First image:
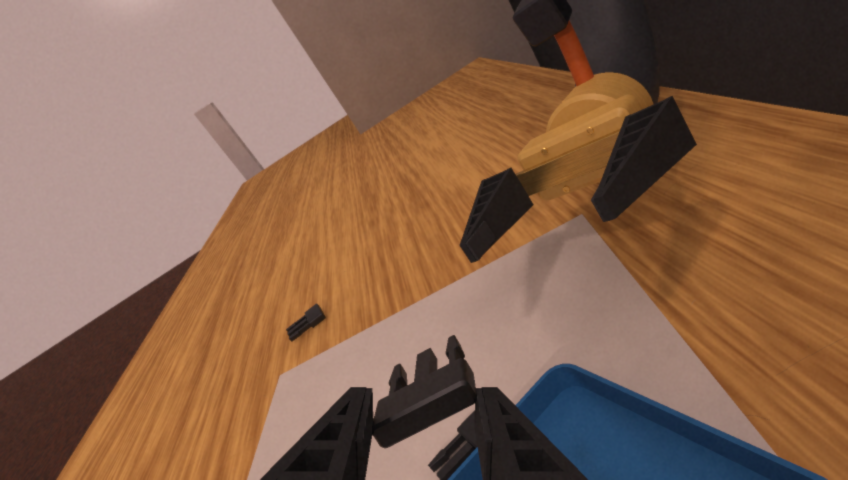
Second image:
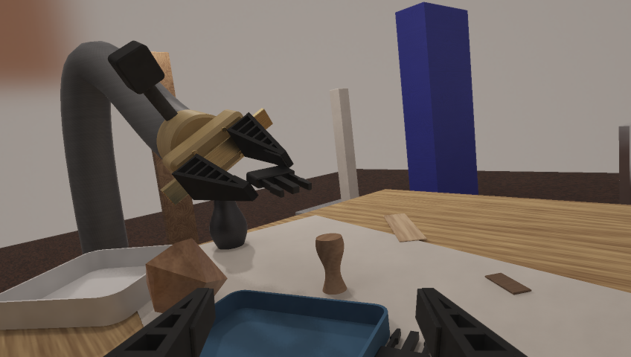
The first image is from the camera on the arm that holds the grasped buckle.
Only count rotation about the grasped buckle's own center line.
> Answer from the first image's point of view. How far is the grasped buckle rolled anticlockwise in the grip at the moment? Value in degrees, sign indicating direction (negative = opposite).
+30

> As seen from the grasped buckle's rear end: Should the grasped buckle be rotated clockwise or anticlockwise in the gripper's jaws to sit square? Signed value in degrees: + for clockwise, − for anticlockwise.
+30

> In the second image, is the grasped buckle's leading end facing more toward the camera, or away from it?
toward
